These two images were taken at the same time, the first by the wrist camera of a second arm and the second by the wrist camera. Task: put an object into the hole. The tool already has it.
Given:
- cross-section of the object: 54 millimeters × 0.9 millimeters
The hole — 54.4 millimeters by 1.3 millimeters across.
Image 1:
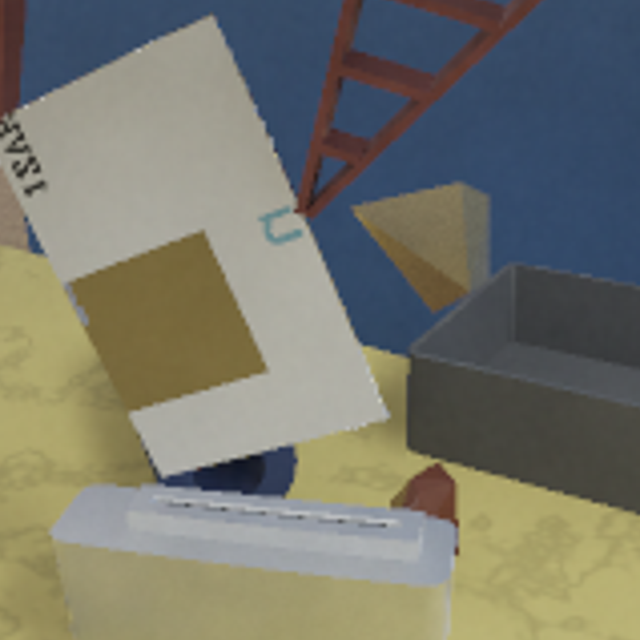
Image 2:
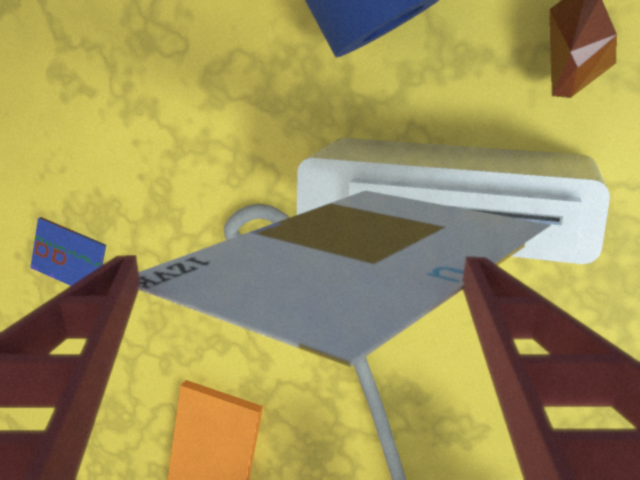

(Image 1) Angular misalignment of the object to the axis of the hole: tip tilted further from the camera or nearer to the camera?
Nearer

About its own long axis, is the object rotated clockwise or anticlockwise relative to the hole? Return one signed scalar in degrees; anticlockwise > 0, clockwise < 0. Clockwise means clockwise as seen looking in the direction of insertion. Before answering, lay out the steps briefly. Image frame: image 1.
Across its tip, its midline runs from [168, 475] to [382, 420]
Matched to the hole, that would run from [168, 474] to [382, 420]
So it's rolled about 1° anticlockwise
So: 1

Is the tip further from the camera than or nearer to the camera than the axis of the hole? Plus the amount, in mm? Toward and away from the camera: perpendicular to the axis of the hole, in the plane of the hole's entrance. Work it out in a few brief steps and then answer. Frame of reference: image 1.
Image 1: tip at [269, 449], hole at [273, 512]
Image 2: tip at [451, 207], hole at [459, 211]
Let g be the gap along the axis, d the offset away from image 1's camera, and s the offset to the right in image 1
s ≈ 0.0 mm
In image 1 it looks 13.3 mm out along the axis: 0.83 g + 0.56 d = 13.3
In image 2 it looks -0.1 mm out along the axis: 0.27 g - 0.83 d - 0.49 s = -0.1
Solving: g = 13.1 mm, d = 4.4 mm
So: Further, 4.4 mm

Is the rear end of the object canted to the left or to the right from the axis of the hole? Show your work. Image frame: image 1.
Tip at [269, 449]
50 mm back along its center line: [169, 238]
If it were straight, that would be at [256, 222]
The difference has a component of 89.2 px to the left
At about 5.17 px/mm, that's 89.2 / 5.17 = 17.3 mm
Its rear end leans asin(17.3 / 50) = 20° that way, so its tip points to the right
So: Left
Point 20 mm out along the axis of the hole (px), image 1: [268, 431]
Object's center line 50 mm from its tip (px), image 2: [341, 259]
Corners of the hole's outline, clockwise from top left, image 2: [368, 200], [556, 218], [555, 222], [368, 204]
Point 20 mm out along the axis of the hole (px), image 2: [451, 231]
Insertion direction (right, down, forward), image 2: [0.28, -0.29, 0.91]
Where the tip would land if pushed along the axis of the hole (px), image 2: [456, 195]
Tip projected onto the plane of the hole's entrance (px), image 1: [272, 500]
